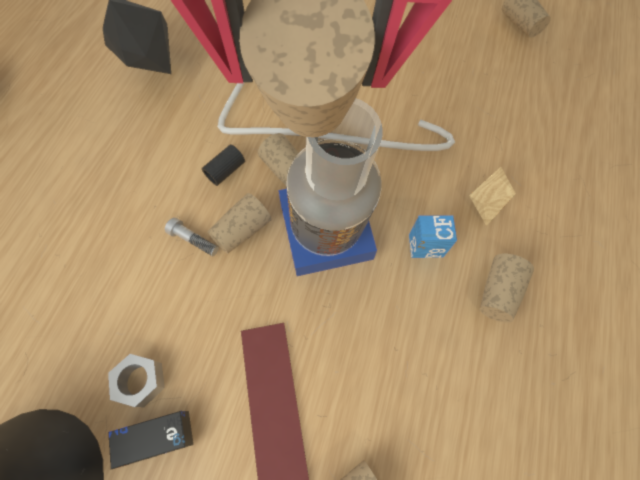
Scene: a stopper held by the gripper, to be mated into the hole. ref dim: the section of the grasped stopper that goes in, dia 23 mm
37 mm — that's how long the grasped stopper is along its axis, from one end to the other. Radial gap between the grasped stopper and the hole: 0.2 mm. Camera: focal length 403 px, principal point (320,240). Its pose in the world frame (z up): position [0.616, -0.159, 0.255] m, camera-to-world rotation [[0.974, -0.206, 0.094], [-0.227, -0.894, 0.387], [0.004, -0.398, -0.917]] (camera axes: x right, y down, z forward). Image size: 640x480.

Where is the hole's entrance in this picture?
(344,129)
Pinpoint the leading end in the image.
(312,100)
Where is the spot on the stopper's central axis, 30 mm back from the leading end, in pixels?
(308,53)
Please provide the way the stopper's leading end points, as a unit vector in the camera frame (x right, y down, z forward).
[0.01, -0.04, 1.00]
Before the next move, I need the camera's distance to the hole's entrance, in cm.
15.7 cm
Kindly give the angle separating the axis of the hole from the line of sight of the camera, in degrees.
30°
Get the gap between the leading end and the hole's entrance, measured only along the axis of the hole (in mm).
38.9 mm
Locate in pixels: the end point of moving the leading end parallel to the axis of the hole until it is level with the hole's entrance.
(309,162)
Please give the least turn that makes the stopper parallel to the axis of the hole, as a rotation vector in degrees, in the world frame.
[-15, 6, 1]
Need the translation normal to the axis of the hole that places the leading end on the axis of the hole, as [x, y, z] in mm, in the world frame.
[15.7, 10.3, 1.7]
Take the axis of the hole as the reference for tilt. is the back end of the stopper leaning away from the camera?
no
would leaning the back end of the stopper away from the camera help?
yes
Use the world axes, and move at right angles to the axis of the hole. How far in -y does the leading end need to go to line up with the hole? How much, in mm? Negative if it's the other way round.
-10.3
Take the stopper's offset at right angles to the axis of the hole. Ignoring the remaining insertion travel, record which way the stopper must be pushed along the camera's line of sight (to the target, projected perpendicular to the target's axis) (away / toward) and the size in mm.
Away, 15.1 mm
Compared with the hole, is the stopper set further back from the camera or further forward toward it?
Further forward
